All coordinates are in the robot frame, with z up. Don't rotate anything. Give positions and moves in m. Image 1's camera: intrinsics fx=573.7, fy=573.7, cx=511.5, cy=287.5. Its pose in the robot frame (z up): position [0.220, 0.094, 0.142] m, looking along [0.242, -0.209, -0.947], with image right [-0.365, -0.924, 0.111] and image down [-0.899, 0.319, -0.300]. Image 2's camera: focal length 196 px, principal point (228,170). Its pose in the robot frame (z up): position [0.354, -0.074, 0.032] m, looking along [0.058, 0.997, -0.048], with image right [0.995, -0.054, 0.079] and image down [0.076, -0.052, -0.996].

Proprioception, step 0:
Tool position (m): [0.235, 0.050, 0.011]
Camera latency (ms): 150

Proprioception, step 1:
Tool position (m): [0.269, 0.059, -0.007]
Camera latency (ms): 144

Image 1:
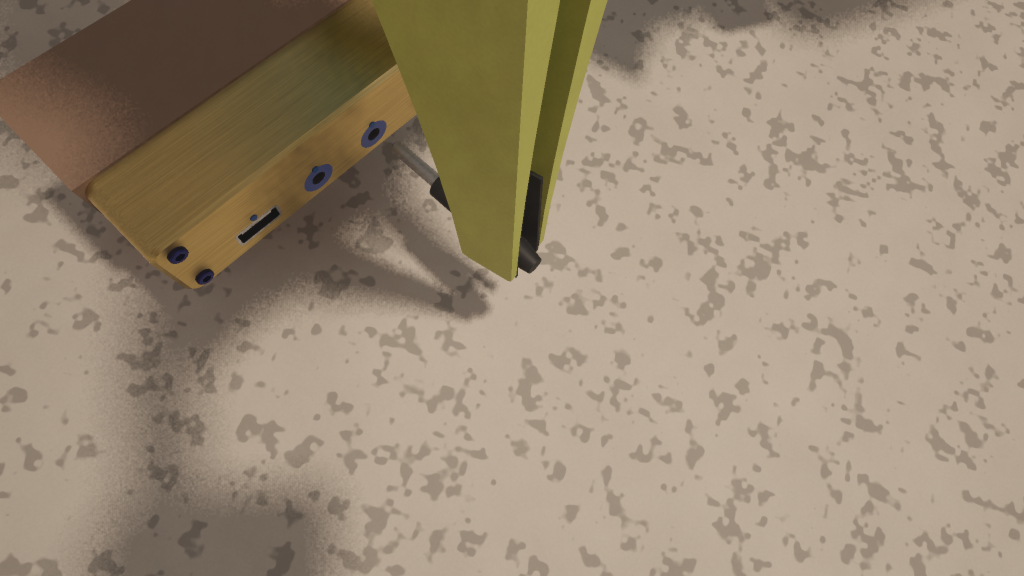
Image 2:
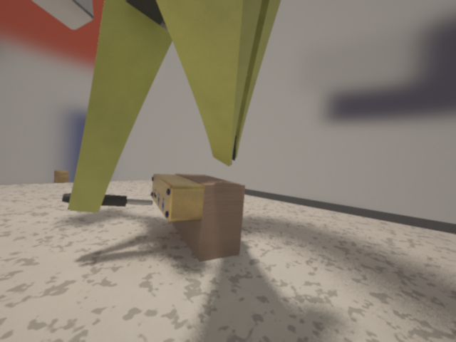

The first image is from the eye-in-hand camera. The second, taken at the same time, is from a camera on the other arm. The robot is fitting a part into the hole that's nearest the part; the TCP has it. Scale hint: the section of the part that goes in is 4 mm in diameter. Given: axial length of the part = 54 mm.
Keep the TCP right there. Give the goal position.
[0.269, 0.059, -0.007]
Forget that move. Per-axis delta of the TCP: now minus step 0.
[0.034, 0.009, -0.018]
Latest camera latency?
144 ms
